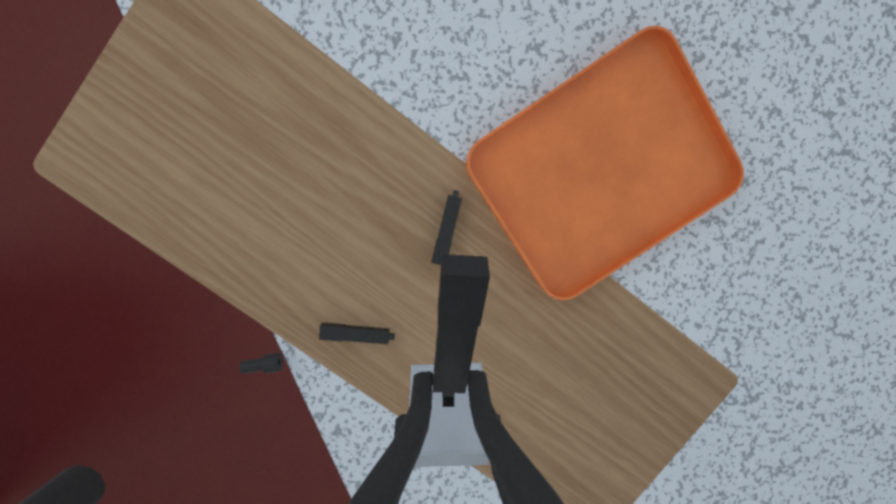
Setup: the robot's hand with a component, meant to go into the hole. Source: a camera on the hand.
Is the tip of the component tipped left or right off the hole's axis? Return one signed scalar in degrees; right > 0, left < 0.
-5

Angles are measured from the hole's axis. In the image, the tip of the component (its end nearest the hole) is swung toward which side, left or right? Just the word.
left

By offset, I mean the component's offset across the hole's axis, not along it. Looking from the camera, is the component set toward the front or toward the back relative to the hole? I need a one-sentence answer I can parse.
It is set toward the front.

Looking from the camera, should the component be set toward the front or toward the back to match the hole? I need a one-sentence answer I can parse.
It should be set toward the back.

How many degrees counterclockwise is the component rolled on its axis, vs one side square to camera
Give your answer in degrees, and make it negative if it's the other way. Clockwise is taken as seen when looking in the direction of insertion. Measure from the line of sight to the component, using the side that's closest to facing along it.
7

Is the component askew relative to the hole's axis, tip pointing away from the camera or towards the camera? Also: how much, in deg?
4° towards

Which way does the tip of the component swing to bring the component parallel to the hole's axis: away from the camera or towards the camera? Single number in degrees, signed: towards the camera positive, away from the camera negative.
-4

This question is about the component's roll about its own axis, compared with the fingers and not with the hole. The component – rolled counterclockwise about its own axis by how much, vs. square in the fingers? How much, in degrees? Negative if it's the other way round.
-1

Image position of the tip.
(448, 391)

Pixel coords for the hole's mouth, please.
(448, 401)

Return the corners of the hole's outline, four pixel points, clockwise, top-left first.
(442, 395), (454, 394), (454, 406), (442, 407)

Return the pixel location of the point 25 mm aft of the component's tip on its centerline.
(453, 353)

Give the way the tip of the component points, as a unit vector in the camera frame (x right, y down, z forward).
[-0.07, 0.77, 0.64]

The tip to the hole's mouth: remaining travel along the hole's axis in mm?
25.5 mm

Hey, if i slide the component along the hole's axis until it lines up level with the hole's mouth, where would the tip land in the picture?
(448, 417)

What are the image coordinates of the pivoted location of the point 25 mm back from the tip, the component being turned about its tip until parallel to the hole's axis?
(446, 358)
